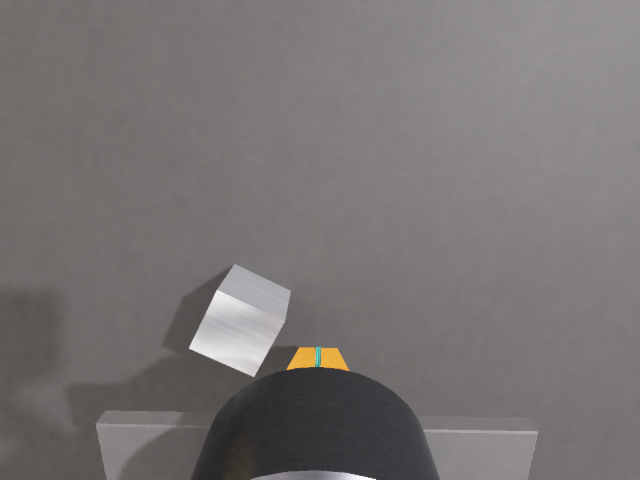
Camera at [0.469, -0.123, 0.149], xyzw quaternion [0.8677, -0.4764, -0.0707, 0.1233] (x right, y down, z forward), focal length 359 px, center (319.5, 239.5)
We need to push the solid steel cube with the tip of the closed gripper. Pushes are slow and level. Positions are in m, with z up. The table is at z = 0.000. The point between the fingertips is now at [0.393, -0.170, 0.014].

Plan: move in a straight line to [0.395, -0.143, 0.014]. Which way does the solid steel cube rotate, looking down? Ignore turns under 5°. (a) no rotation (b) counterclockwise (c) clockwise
b

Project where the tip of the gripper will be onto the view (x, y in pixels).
[266, 316]

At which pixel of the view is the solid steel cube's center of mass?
[243, 317]
